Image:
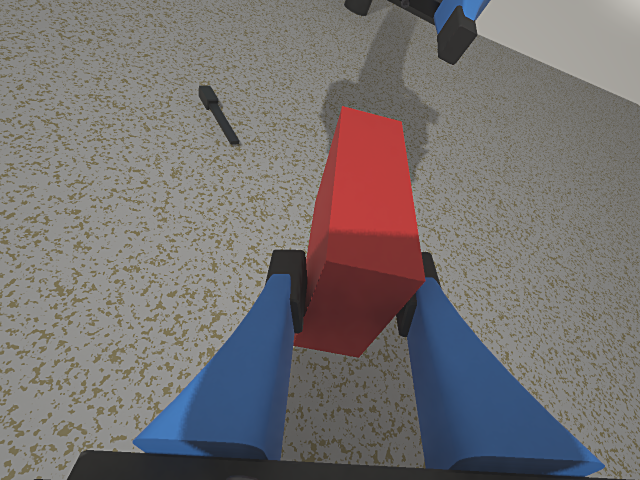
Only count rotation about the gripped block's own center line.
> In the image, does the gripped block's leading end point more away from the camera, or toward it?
Away
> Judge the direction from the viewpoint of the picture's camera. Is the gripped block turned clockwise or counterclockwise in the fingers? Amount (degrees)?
14° clockwise
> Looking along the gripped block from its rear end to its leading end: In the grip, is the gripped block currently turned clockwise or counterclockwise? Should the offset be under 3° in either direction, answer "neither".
Clockwise
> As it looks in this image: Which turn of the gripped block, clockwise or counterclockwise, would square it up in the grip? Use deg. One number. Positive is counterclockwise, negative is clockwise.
14
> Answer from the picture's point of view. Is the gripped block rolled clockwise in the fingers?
Yes
